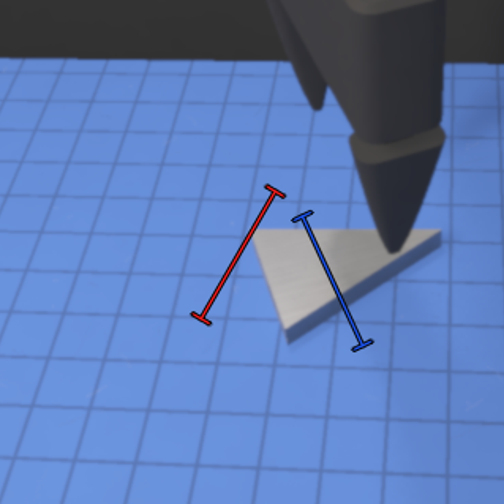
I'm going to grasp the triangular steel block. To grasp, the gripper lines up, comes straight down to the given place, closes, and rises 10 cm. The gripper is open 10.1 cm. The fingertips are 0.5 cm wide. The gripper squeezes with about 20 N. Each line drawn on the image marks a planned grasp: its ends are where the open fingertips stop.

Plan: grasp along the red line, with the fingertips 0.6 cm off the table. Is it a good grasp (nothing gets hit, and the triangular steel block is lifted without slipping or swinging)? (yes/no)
no
